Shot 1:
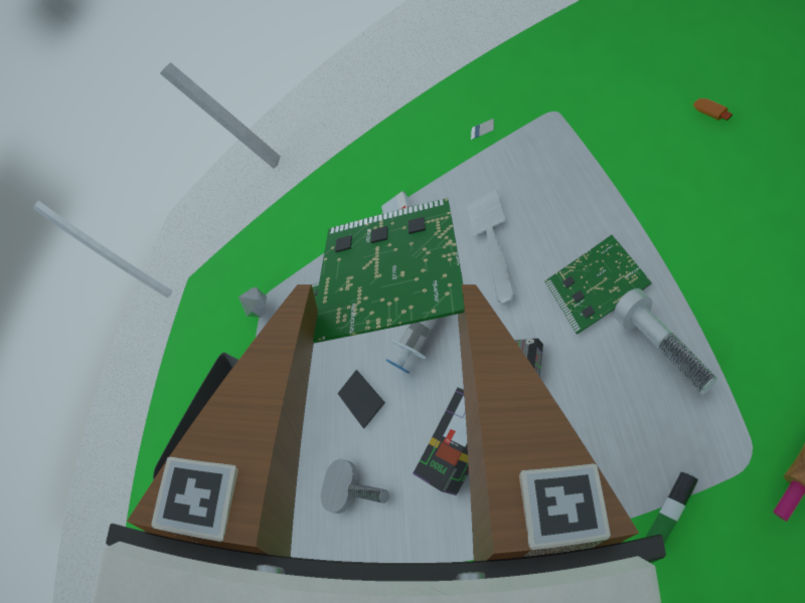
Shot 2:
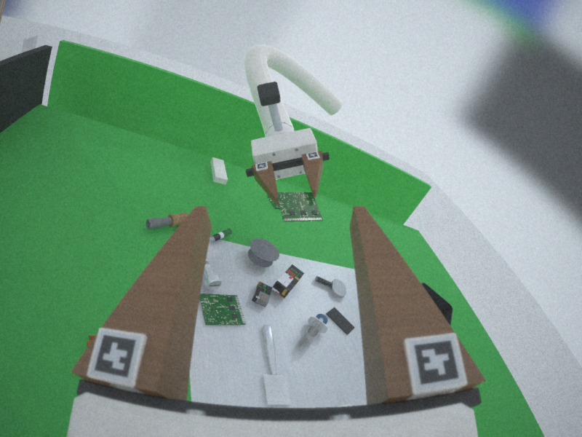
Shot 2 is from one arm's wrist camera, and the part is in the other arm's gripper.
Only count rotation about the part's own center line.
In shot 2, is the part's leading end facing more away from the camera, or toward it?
toward
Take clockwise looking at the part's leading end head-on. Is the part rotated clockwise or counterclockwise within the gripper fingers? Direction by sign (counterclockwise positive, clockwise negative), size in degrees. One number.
-16
